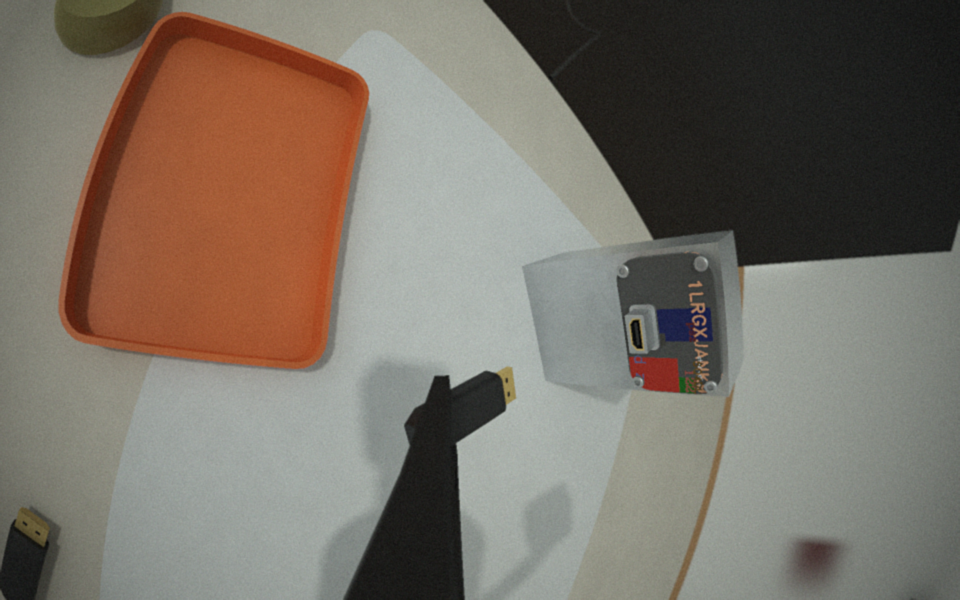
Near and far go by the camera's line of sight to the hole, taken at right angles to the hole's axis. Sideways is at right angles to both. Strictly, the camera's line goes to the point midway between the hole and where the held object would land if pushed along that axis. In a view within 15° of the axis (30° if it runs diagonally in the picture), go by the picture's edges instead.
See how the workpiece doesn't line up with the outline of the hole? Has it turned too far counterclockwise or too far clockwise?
clockwise

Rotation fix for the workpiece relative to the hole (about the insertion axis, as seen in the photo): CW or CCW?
CCW

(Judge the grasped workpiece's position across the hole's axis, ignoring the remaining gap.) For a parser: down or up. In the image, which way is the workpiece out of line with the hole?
up

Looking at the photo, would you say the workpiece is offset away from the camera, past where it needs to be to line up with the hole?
Yes

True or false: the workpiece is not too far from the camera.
False

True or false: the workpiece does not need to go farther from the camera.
True
